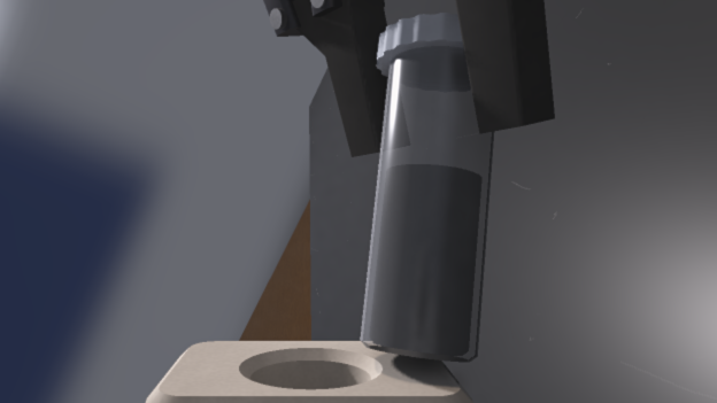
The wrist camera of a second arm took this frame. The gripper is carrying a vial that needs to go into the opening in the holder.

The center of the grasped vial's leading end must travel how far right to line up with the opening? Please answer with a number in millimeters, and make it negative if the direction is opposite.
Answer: -19

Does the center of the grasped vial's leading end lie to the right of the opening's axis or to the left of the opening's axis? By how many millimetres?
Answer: 19 mm right

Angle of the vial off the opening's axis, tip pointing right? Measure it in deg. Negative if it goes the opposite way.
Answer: -6

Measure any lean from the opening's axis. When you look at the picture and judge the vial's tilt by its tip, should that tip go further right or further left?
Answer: The tip should go further right.

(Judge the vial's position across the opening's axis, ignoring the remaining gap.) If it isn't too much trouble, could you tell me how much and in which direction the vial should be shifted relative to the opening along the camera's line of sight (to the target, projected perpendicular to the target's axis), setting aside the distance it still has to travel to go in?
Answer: 3 mm toward the camera

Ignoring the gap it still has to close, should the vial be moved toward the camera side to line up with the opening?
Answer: Yes

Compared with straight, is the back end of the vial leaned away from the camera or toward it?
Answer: Away from the camera

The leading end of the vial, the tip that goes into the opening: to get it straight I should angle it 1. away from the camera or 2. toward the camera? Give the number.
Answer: 1

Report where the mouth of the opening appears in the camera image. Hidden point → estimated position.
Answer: (310, 366)

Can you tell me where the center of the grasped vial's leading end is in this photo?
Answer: (417, 353)

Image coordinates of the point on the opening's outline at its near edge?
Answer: (304, 385)

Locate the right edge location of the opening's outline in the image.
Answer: (371, 367)

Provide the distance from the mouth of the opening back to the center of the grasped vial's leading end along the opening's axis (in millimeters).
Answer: 2

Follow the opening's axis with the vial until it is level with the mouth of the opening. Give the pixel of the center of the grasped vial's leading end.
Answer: (417, 364)

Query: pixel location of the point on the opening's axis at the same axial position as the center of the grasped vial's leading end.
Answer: (310, 354)
